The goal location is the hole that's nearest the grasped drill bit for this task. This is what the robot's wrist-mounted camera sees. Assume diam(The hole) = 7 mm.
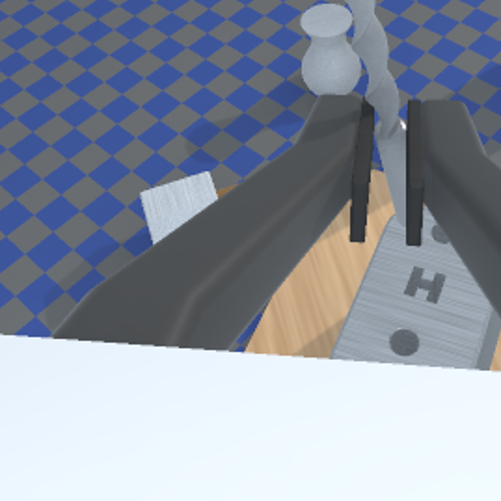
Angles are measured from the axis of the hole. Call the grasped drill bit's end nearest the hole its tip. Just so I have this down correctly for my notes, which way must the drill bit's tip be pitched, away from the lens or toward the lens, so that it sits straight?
Toward
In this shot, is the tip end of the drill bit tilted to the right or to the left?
It's tilted to the right.
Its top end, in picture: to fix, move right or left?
right
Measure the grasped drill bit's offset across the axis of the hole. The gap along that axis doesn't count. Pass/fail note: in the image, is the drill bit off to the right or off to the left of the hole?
Off to the right
